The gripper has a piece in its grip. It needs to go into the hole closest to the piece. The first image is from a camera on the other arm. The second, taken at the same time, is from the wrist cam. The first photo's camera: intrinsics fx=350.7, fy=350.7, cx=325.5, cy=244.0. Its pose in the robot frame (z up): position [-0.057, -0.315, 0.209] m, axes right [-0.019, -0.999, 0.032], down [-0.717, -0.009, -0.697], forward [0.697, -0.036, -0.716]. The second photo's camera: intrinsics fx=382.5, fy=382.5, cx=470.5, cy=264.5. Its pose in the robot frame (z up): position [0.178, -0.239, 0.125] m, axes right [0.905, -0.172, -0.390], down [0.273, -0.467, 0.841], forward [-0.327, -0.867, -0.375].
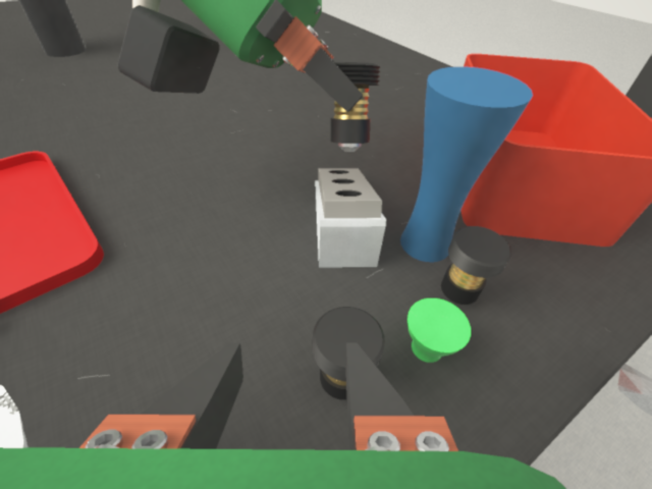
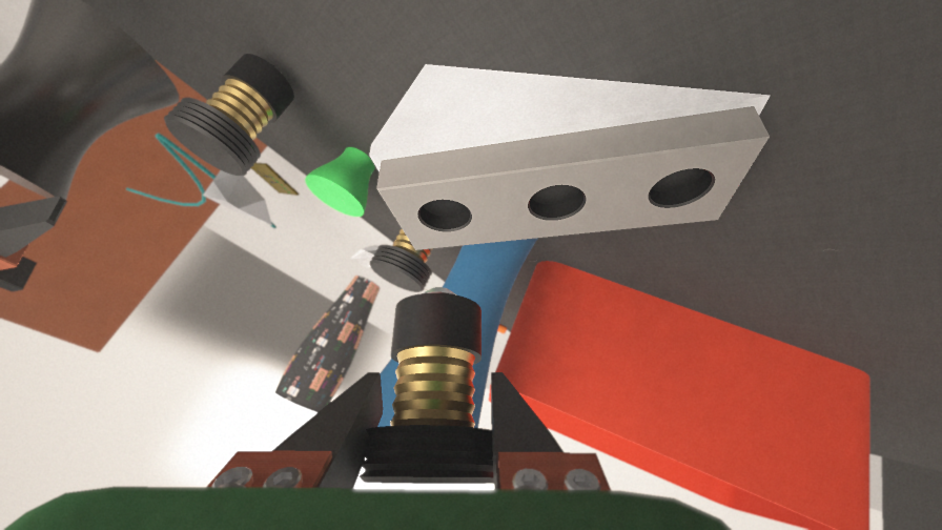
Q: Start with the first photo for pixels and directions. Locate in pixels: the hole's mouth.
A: (348, 193)

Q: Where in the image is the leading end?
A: (349, 151)

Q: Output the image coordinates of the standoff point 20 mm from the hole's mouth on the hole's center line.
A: (349, 162)

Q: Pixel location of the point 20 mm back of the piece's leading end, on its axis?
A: (350, 117)

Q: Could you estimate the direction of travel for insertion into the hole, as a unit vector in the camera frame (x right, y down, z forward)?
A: [-0.01, 0.92, 0.39]

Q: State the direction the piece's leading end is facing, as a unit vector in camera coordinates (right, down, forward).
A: [-0.01, 0.92, 0.39]

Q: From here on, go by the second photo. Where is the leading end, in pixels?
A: (439, 291)

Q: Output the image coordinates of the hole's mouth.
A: (444, 216)

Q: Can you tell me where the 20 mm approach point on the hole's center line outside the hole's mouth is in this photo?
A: (442, 271)

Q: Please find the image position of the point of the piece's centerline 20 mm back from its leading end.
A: (436, 360)

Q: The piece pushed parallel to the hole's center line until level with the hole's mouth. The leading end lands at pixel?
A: (443, 216)

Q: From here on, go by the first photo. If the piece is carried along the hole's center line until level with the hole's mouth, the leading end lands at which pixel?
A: (347, 193)
